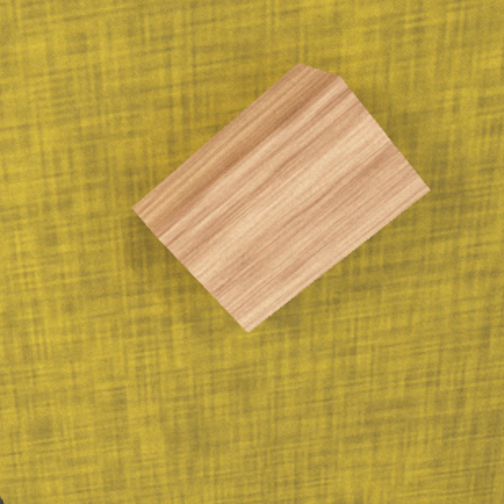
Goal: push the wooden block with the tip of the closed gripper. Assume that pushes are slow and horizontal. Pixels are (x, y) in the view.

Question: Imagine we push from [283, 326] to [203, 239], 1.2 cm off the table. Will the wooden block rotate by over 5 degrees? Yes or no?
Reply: Yes
